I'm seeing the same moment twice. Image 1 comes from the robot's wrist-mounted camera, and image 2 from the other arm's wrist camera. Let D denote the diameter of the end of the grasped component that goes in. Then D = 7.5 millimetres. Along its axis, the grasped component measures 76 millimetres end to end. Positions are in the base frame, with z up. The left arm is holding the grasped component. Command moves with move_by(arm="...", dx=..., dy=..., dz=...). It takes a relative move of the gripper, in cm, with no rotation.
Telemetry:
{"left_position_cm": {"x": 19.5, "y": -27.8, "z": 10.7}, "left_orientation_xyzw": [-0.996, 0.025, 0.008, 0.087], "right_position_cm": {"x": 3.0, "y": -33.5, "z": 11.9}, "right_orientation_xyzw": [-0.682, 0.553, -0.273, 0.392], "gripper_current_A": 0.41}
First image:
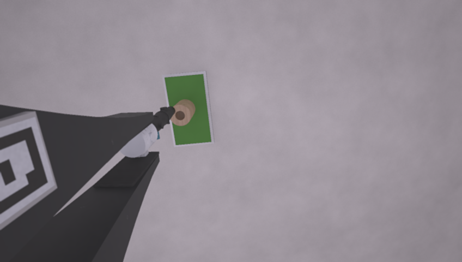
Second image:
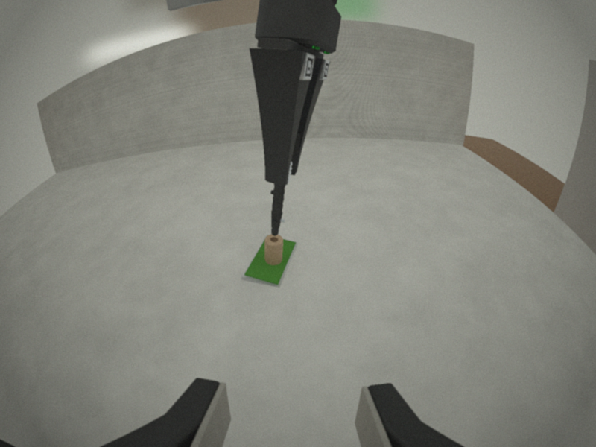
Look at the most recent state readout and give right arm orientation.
[-0.682, 0.553, -0.273, 0.392]
